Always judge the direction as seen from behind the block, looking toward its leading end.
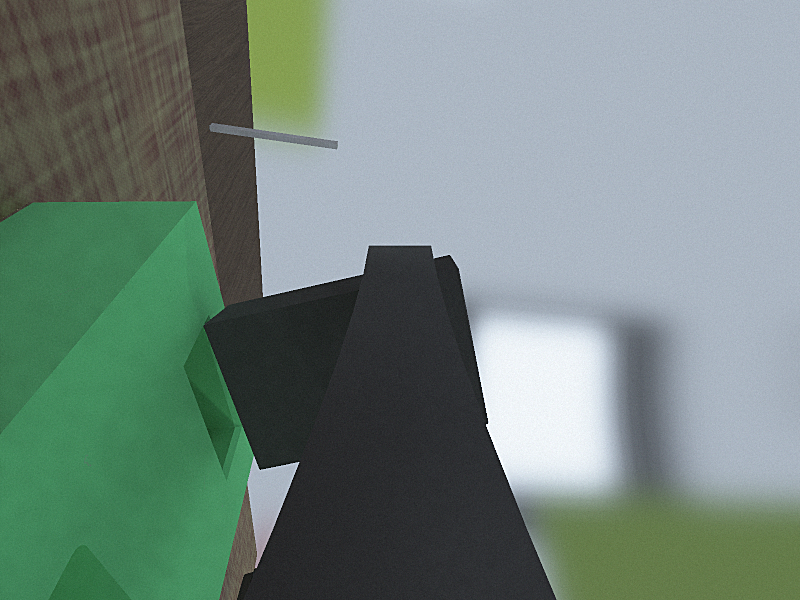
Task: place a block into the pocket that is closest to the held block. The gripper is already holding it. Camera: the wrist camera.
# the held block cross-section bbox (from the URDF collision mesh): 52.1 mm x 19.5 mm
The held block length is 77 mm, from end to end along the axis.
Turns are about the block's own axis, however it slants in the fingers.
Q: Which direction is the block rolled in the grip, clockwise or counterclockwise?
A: clockwise
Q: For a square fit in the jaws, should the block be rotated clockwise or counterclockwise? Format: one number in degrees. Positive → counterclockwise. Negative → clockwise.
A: 19
